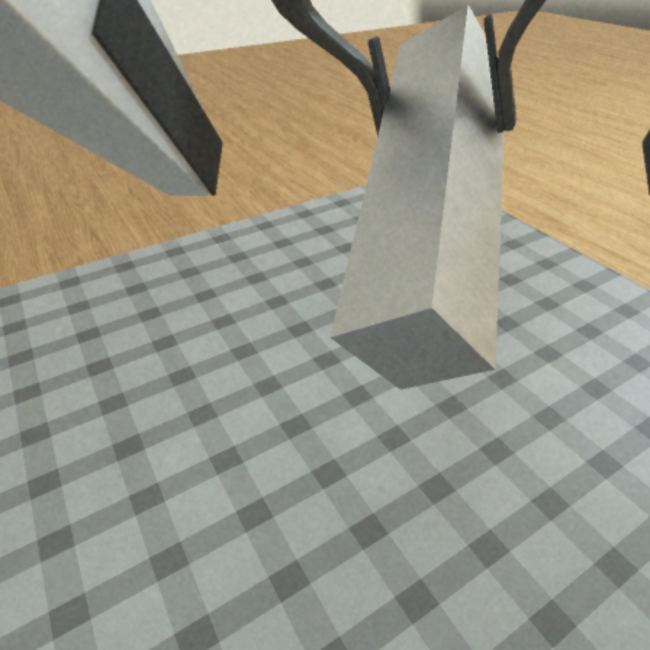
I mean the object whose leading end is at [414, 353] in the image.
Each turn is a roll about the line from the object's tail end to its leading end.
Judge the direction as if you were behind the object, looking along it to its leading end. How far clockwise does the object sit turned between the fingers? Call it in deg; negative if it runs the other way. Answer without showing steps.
18.9
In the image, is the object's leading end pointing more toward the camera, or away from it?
Toward
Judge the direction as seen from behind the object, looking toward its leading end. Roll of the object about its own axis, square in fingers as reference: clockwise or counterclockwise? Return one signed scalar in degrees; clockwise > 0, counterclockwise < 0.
18.9
